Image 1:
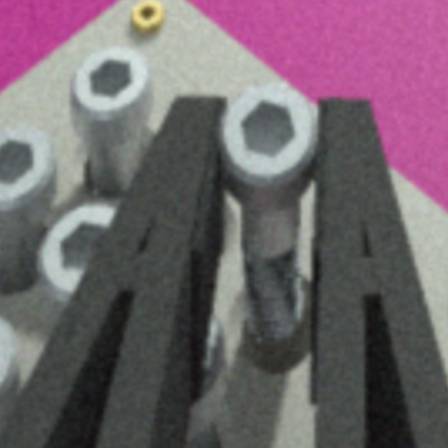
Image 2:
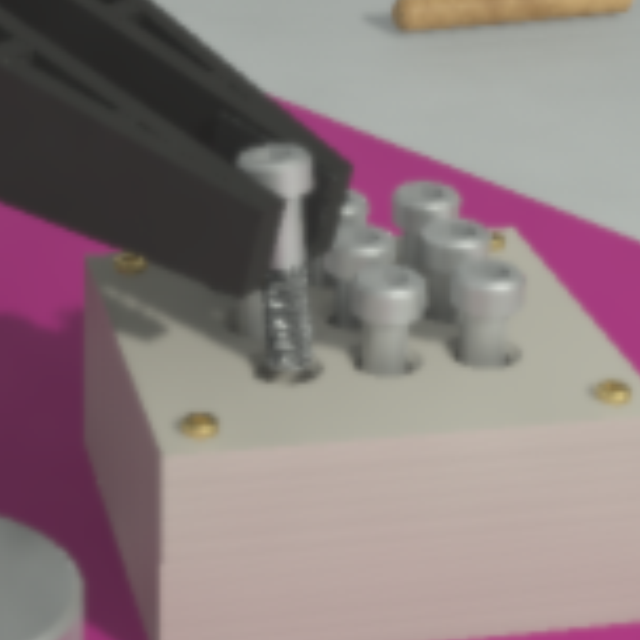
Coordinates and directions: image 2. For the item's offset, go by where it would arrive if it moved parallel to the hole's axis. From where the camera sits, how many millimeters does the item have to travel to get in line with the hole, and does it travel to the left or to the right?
0.9 mm, to the left

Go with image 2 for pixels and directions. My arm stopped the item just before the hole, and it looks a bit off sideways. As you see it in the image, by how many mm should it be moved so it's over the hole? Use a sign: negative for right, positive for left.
+0.9 mm

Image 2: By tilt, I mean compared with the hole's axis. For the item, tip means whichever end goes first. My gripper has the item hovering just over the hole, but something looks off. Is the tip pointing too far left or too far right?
Too far right.

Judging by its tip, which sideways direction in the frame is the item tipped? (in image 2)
Right

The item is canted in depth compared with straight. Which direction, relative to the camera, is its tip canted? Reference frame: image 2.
Toward the camera

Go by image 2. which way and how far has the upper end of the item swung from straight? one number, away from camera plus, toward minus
+4.3°
